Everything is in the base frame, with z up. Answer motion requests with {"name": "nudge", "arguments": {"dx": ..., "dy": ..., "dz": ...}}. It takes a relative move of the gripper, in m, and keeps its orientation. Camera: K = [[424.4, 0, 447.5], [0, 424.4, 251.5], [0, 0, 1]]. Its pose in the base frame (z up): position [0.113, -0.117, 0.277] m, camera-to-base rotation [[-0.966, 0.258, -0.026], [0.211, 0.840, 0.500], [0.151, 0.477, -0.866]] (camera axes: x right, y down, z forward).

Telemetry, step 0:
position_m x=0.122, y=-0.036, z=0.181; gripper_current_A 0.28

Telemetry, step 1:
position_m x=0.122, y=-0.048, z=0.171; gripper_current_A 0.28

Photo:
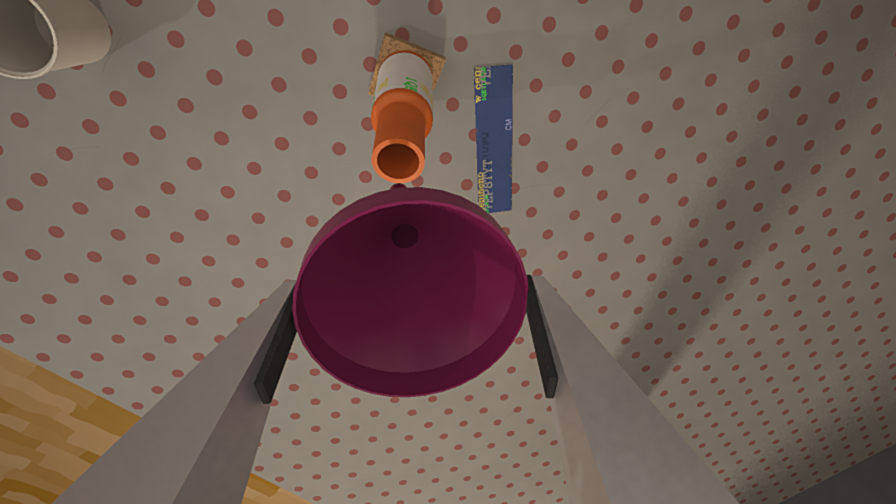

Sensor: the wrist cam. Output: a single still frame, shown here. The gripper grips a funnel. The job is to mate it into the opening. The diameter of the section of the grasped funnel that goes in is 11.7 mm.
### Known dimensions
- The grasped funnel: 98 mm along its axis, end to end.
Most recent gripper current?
0.28 A

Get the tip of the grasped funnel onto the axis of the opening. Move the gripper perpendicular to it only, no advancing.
{"name": "nudge", "arguments": {"dx": 0.000, "dy": -0.006, "dz": 0.002}}

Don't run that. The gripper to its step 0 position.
{"name": "nudge", "arguments": {"dx": 0.000, "dy": 0.012, "dz": 0.010}}

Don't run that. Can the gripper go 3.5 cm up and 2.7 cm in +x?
{"name": "nudge", "arguments": {"dx": 0.027, "dy": 0.000, "dz": 0.035}}
